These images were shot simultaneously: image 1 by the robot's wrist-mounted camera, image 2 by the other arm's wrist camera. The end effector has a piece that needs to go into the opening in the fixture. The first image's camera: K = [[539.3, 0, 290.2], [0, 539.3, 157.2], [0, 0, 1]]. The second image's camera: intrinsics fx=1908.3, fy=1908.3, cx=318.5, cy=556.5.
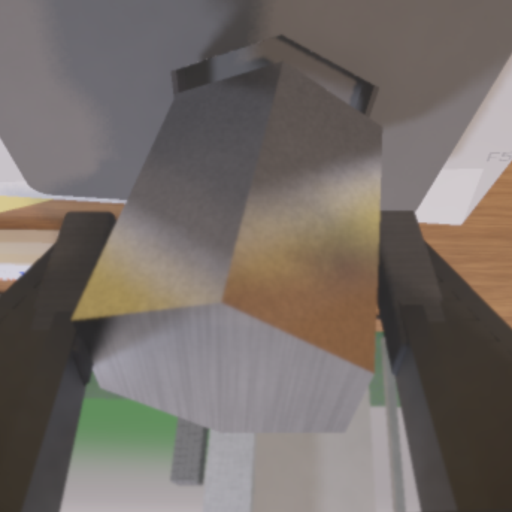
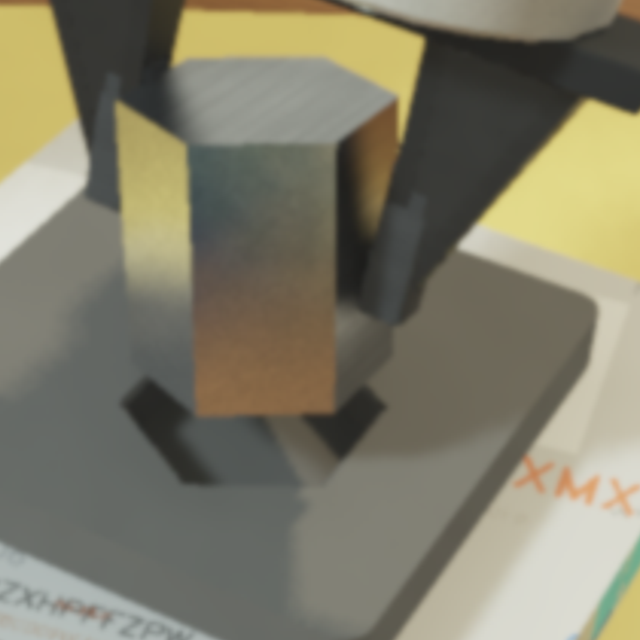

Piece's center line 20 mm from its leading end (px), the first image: [254, 240]
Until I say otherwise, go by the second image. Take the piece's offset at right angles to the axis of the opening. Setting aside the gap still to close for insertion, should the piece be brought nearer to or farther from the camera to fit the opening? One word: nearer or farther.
nearer
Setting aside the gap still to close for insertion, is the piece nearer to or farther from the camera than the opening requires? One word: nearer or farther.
farther
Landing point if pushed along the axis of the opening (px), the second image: [261, 402]
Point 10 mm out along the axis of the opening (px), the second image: [254, 357]
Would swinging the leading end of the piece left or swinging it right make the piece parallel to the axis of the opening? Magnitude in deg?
2° left
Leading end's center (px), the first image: [274, 152]
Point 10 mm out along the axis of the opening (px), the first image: [270, 159]
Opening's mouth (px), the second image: [253, 405]
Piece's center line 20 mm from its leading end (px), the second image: [260, 241]
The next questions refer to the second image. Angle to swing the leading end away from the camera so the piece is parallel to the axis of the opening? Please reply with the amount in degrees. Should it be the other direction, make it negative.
12
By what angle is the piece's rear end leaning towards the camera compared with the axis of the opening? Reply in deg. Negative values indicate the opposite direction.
-12
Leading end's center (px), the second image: [262, 358]
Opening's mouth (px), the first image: [272, 117]
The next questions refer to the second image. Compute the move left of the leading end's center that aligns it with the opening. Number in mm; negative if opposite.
1.2
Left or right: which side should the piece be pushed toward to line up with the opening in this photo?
left
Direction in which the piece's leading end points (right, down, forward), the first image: [0.14, -0.70, 0.70]
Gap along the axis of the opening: 9.2 mm
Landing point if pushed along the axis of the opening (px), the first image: [276, 113]
